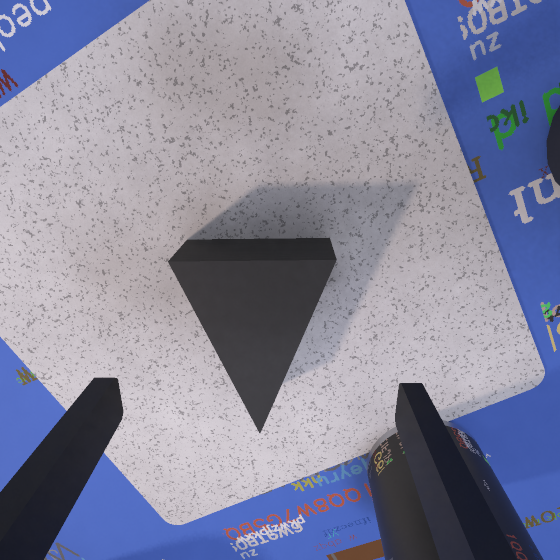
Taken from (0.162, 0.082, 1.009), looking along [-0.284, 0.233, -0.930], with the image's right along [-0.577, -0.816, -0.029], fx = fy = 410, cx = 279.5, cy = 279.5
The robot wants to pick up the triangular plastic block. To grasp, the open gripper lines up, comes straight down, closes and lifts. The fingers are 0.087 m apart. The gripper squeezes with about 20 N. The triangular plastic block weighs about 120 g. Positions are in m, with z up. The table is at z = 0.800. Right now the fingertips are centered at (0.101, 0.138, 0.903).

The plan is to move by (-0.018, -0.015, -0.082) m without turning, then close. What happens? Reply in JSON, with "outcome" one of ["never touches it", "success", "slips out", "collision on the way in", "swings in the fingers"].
{"outcome": "collision on the way in"}

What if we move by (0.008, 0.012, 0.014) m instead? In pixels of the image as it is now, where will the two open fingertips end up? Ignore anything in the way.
(54, 425) and (358, 432)

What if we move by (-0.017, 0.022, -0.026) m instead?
(135, 408) and (352, 413)

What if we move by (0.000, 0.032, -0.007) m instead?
(61, 426) and (309, 431)
